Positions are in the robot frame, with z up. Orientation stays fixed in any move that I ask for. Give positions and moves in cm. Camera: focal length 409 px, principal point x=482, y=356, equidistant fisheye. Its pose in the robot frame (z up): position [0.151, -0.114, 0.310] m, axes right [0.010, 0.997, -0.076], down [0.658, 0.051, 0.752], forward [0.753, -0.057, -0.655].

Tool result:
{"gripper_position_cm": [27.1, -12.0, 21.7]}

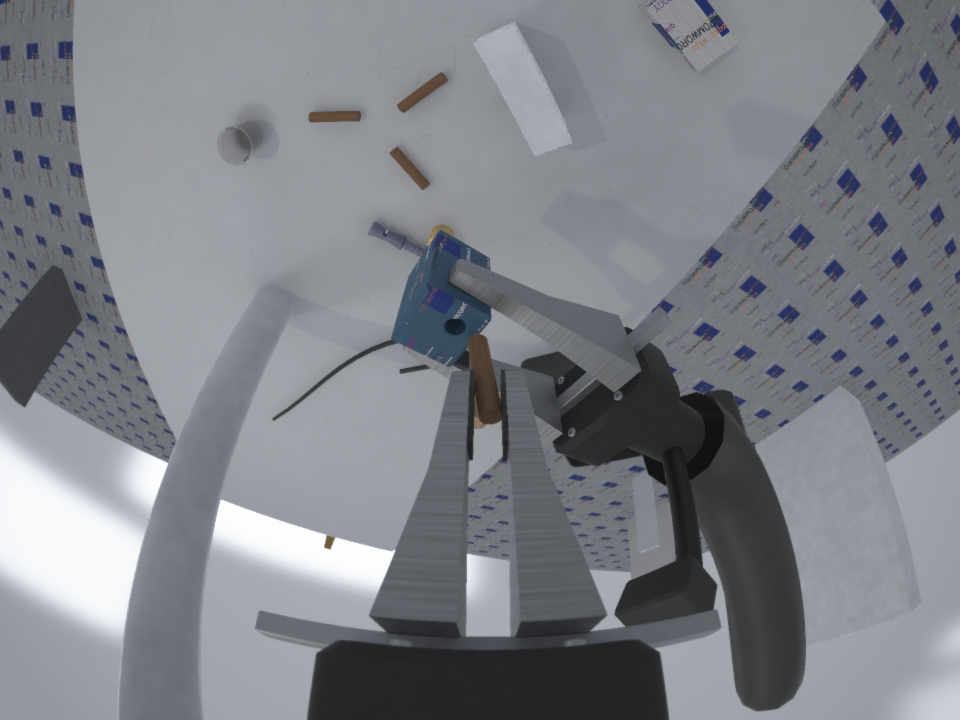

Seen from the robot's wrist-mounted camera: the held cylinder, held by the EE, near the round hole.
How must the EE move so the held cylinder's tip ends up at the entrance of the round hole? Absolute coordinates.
[26.5, -12.9, 21.5]
